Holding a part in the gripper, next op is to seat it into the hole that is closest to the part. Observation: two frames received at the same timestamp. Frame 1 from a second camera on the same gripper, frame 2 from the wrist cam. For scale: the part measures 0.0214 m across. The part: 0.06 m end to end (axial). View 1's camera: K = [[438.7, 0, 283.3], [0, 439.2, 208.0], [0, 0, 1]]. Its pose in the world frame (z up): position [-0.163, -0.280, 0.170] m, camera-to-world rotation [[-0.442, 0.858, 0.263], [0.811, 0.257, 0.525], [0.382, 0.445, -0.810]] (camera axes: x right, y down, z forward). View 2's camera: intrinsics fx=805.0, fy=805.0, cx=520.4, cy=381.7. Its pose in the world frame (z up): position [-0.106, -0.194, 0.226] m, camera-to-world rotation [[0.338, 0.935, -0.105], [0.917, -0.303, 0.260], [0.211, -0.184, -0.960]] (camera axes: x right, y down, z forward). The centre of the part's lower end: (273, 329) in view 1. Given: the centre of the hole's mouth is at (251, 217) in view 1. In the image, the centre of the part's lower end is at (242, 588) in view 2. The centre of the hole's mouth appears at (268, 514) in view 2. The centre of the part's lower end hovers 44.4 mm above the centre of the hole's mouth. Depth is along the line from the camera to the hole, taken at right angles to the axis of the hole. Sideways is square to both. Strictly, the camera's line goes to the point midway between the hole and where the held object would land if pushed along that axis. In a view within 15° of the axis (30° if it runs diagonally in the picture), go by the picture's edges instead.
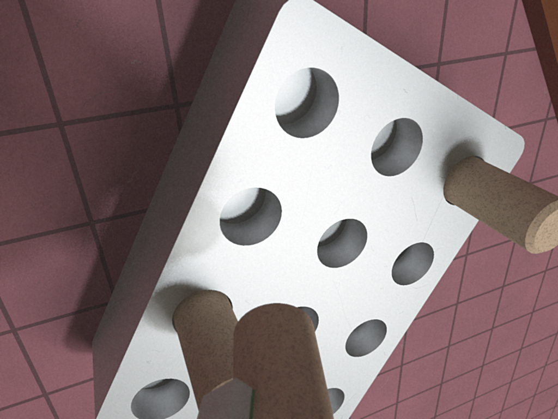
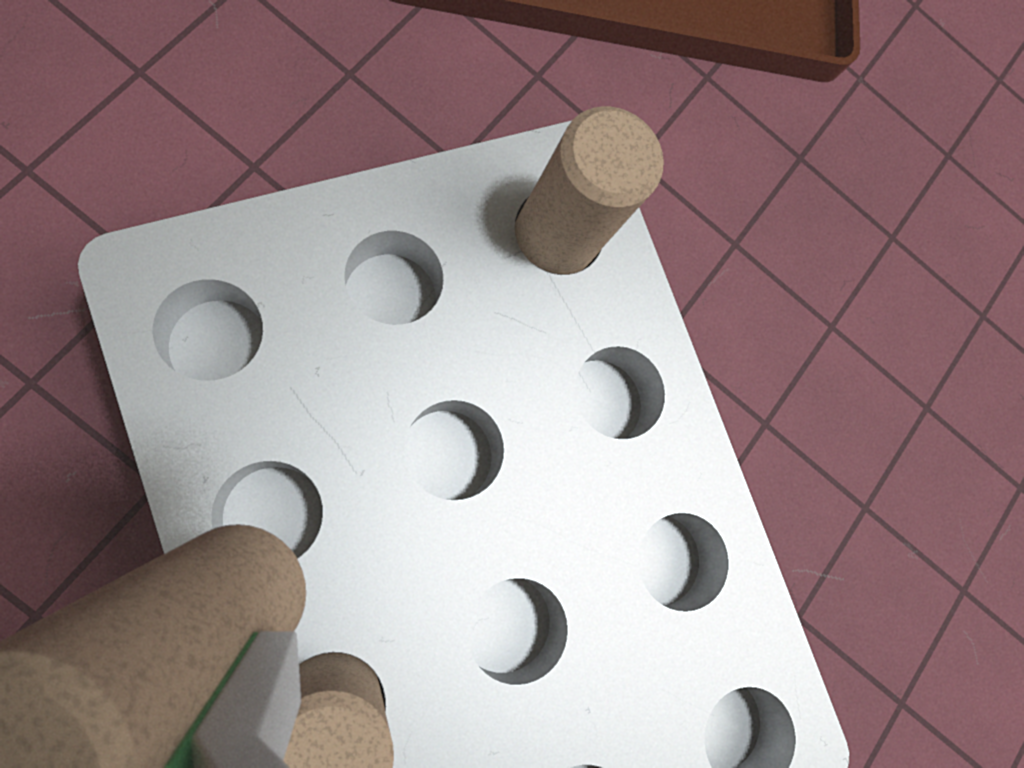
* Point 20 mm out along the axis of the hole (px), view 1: (272, 247)
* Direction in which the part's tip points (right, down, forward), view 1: [-0.09, -0.46, 0.88]
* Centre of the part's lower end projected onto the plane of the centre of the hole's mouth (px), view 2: (267, 575)
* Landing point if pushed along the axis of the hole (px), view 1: (227, 244)
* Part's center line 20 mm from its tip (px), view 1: (280, 391)
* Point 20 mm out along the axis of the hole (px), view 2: (258, 511)
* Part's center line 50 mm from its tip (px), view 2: (63, 733)
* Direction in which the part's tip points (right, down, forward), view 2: [0.00, -0.02, 1.00]
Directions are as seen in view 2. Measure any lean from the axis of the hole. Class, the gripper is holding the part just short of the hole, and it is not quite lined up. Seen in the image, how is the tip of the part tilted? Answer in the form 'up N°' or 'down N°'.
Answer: up 12°
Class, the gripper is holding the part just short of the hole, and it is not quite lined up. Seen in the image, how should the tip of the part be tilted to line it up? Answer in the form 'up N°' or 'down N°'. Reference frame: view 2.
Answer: down 12°
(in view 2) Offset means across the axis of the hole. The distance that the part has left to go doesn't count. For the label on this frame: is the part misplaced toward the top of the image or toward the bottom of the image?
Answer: Bottom
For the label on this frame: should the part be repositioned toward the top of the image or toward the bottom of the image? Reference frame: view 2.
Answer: Top
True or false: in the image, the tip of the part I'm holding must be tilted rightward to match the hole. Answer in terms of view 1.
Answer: False
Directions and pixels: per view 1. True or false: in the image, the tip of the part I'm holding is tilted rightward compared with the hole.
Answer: True
